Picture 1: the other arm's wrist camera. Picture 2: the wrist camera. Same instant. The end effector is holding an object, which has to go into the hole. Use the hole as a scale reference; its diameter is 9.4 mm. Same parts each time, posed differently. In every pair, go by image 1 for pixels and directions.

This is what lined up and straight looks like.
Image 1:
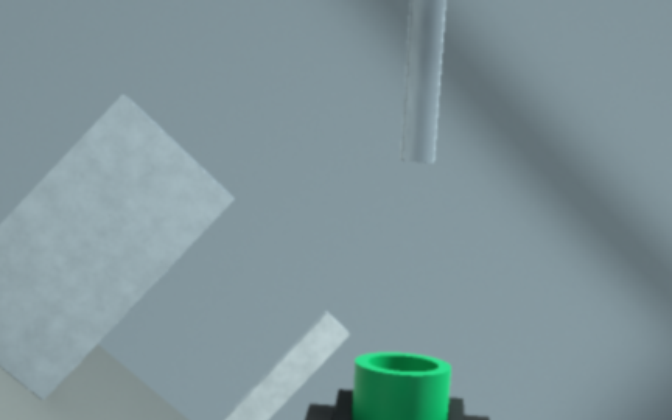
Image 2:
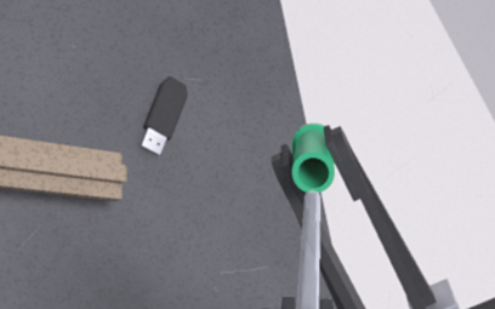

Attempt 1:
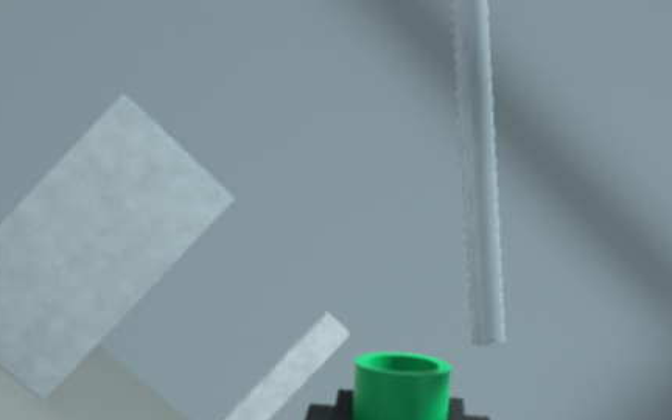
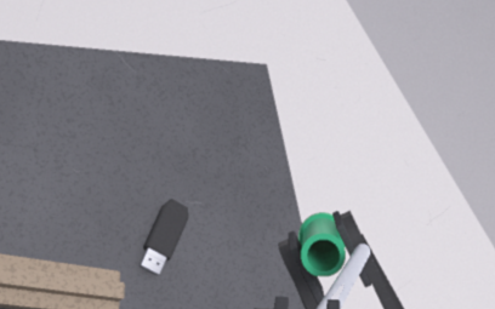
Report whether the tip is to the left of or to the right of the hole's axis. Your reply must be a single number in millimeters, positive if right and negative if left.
10.8
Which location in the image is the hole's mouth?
(403, 363)

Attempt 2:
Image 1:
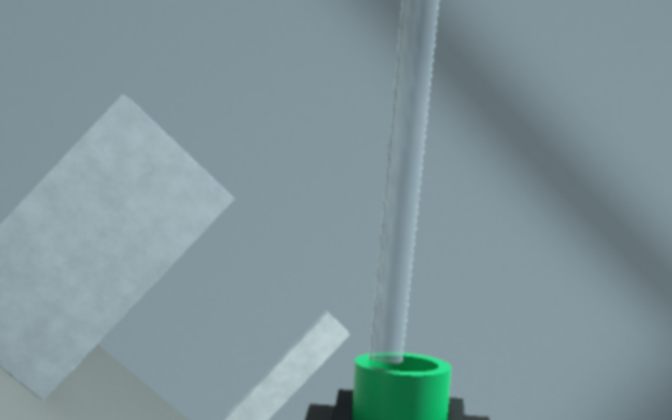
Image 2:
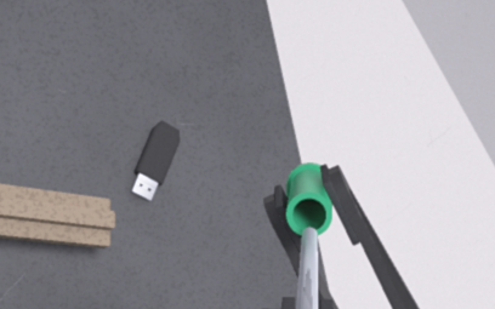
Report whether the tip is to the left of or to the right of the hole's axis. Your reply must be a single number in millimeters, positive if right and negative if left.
-2.3
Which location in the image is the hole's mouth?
(403, 363)
